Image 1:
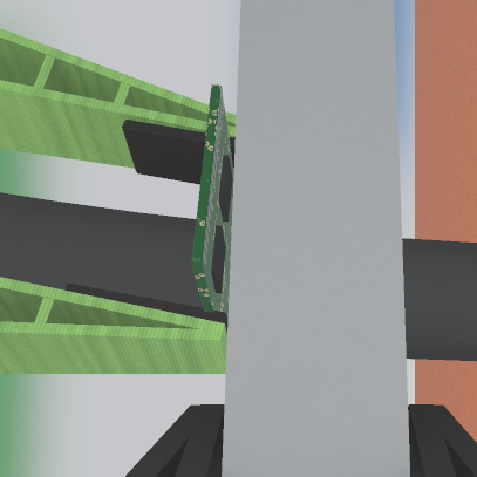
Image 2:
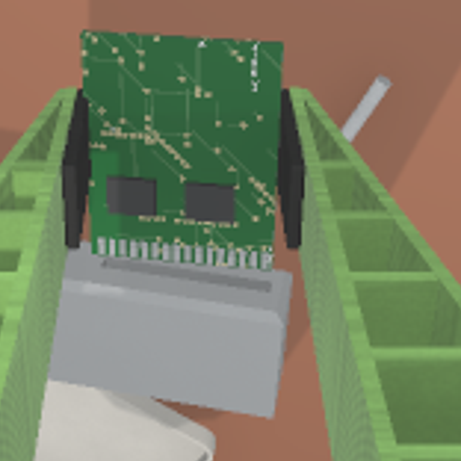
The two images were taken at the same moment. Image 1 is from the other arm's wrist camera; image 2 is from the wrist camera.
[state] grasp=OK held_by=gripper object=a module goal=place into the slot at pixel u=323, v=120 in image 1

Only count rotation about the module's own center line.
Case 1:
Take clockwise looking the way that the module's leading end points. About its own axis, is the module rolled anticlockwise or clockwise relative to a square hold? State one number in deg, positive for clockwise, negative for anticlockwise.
9
